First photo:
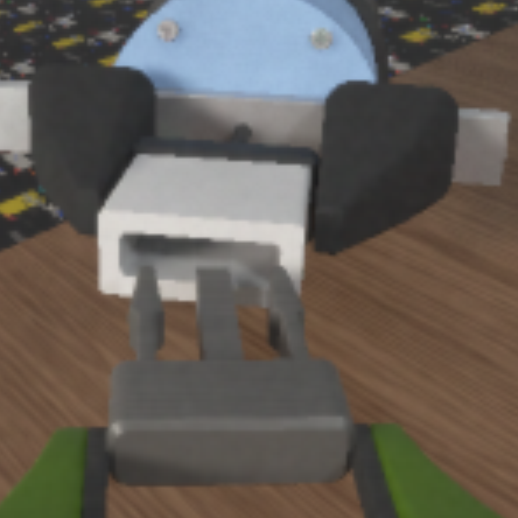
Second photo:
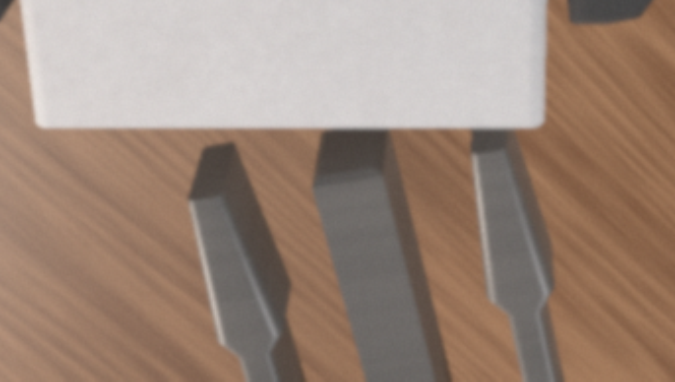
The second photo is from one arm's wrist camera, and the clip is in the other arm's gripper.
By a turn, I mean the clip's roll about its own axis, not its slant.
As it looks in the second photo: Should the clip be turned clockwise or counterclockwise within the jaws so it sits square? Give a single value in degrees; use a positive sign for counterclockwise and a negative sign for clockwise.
0
